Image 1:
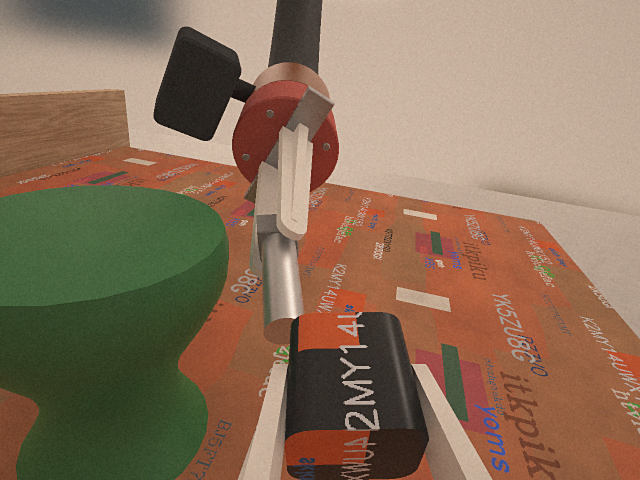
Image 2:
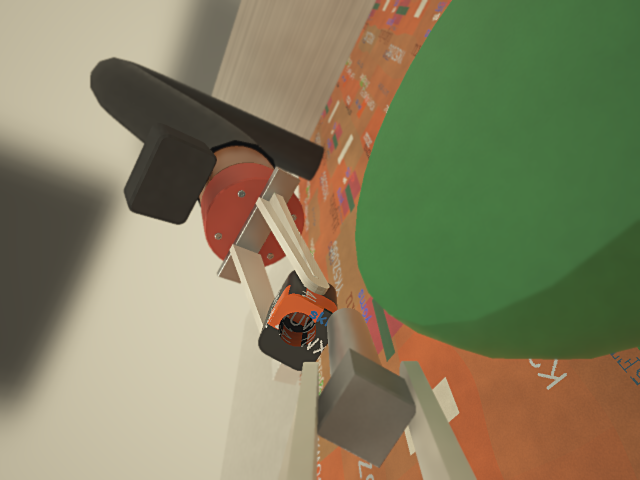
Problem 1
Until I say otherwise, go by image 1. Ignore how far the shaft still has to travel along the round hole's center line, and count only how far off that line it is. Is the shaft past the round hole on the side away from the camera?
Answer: Yes
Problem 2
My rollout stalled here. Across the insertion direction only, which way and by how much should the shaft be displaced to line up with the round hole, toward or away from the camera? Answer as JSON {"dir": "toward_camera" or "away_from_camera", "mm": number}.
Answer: {"dir": "toward_camera", "mm": 13}
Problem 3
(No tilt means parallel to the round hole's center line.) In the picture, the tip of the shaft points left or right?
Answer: right
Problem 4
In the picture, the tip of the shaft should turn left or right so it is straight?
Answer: left
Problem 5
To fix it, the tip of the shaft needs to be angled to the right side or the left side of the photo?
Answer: It needs to be angled to the left side.
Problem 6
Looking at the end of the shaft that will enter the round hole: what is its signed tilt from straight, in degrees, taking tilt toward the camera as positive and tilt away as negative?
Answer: -2.1°
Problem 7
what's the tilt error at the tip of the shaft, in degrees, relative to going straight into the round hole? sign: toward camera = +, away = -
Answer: -2.1°
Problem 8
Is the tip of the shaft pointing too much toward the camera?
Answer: No
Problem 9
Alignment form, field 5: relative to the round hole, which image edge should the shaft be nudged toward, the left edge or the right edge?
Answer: Right edge
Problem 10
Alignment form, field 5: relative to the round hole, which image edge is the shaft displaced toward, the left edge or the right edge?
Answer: Left edge
